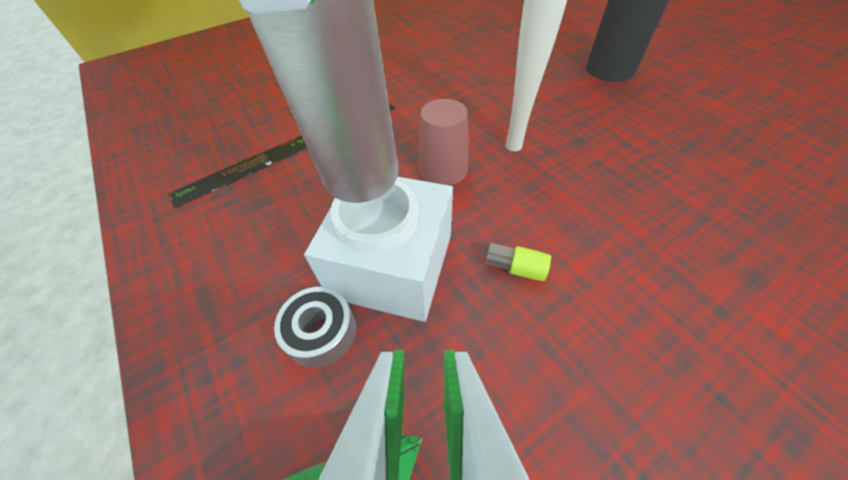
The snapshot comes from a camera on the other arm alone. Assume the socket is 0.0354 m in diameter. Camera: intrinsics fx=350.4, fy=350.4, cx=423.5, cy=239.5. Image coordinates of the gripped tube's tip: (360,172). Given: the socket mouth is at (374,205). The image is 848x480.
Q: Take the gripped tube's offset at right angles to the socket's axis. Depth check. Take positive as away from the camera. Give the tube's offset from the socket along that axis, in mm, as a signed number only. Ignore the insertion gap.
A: -2
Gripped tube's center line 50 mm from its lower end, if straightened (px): (332,56)
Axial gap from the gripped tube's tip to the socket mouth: 24 mm
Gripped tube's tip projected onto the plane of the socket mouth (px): (369,209)
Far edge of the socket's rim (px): (368,181)
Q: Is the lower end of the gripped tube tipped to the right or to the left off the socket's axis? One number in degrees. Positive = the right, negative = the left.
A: 2
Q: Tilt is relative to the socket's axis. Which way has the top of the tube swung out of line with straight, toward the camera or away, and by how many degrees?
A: Toward the camera, 5°
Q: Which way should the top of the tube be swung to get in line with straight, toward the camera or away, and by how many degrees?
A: Away from the camera, 5°
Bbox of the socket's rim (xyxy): [338, 180, 409, 234]
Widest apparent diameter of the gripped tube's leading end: 76 px
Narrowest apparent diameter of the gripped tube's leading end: 56 px
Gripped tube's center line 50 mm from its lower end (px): (329,64)
